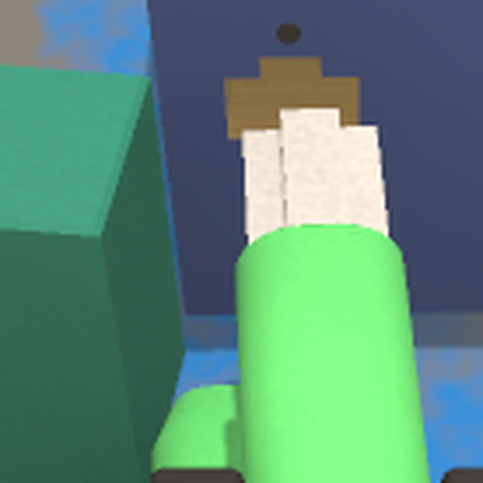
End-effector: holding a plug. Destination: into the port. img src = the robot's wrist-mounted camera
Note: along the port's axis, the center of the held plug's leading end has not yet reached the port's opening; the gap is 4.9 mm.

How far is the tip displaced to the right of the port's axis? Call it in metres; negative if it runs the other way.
0.0017

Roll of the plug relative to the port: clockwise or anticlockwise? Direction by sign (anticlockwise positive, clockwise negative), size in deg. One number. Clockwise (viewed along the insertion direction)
-1

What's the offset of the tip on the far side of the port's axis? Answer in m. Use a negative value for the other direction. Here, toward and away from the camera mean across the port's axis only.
0.0011

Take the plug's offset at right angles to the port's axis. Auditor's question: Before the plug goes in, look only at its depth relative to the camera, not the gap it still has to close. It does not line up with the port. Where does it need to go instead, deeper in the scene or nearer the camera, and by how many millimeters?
Nearer the camera, 1.1 mm

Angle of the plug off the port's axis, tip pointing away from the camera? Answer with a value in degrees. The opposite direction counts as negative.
0

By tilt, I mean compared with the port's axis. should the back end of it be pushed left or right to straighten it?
left

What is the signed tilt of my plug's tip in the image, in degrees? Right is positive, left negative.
-4°

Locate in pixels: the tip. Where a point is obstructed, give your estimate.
(310, 155)

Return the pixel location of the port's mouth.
(292, 108)

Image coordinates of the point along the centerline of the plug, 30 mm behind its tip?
(330, 415)

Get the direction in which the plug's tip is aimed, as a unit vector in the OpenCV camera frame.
[-0.07, -0.78, 0.62]

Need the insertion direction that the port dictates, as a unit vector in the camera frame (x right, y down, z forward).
[0.00, -0.78, 0.62]

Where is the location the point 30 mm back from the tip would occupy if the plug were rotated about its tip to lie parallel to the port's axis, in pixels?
(305, 416)

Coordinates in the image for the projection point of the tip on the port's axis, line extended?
(291, 145)

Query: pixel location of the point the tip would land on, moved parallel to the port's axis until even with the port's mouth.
(310, 118)
